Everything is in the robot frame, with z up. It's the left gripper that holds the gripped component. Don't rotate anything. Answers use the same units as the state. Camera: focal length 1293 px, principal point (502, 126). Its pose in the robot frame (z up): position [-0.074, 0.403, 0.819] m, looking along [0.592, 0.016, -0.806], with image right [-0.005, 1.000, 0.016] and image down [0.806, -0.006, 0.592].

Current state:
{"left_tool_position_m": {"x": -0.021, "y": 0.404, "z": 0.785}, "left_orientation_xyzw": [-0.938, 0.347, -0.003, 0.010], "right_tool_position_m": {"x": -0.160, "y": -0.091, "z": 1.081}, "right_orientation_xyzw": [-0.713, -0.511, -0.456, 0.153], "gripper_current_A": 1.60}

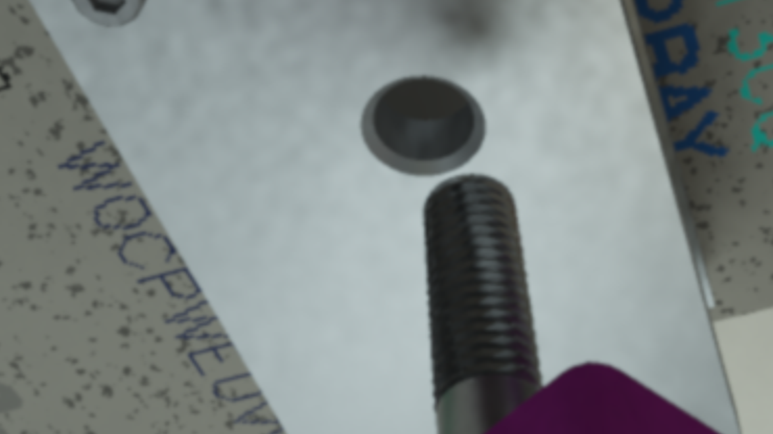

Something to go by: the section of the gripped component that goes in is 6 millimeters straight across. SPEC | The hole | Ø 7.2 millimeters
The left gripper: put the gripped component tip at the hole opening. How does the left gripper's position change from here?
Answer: {"x": 0.002, "y": -0.003, "z": -0.011}
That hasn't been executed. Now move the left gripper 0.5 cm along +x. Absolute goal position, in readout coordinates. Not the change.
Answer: {"x": -0.016, "y": 0.404, "z": 0.785}
